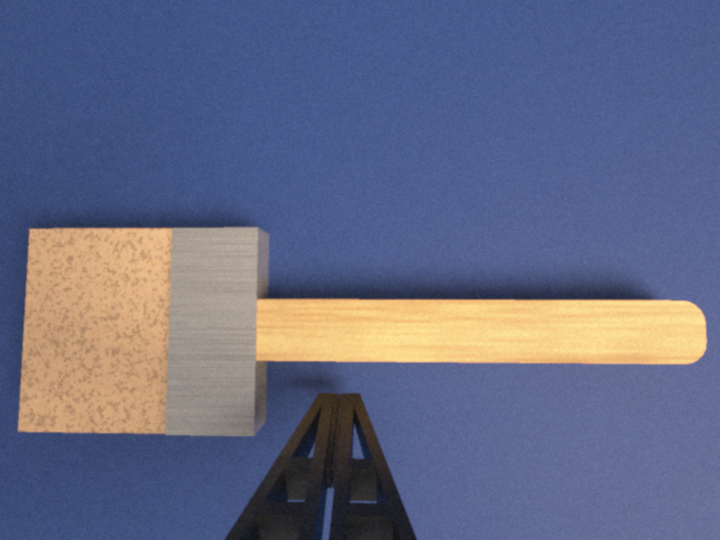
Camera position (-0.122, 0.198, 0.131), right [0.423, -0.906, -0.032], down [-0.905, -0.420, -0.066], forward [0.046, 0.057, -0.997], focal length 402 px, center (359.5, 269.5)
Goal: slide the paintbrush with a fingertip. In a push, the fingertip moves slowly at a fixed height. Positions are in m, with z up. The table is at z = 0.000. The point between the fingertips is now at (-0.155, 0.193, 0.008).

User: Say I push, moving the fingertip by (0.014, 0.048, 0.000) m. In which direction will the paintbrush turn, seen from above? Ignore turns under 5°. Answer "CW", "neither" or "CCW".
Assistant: neither

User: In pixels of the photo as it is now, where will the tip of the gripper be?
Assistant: (218, 292)

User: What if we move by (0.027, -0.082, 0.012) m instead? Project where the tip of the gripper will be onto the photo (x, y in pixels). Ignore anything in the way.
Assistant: (661, 456)
